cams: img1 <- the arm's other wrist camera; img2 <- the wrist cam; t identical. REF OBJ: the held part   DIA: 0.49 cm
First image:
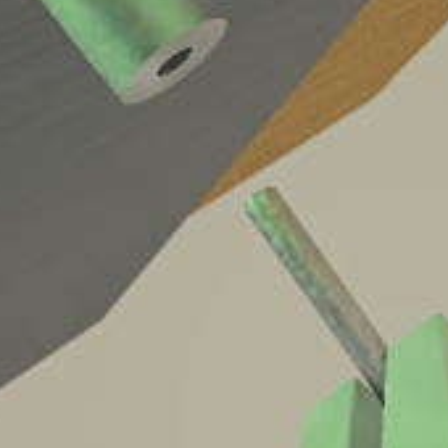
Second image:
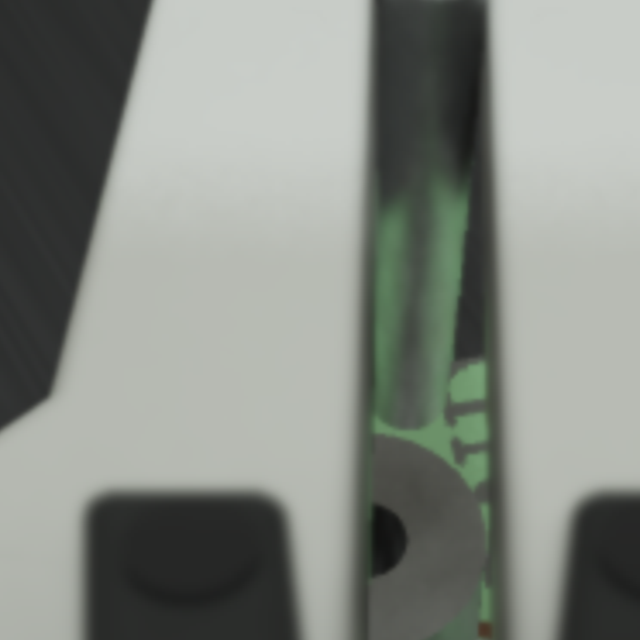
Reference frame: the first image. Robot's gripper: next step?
Swing the held part's back end 3 deg to the right and 5 deg further from the camera, pivoting on its leading end. Move the held part 2.0 mm to the right and 1.4 mm nearer to the camera. Then push it straight in.
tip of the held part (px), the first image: (258, 196)
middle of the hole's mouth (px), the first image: (174, 62)
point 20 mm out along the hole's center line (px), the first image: (277, 194)
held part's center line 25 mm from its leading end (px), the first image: (371, 356)
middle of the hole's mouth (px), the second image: (365, 540)
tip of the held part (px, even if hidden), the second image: (407, 395)
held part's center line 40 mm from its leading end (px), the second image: (431, 59)
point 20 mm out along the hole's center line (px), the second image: (368, 391)
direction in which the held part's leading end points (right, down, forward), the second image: [-0.04, 0.51, 0.86]
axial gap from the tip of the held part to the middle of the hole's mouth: 18.5 mm
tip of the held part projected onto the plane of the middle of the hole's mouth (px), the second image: (401, 533)
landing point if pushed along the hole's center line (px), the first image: (163, 74)
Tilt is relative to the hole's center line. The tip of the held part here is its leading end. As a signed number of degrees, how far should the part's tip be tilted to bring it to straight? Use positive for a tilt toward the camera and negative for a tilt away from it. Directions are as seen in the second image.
+6°
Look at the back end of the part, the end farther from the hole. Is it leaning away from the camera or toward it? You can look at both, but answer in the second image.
Toward it
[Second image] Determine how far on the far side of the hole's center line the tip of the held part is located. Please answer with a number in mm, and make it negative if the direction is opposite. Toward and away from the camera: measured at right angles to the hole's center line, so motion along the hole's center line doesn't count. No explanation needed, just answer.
0.6
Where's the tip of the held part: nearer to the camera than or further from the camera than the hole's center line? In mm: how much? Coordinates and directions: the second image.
further, 0.6 mm
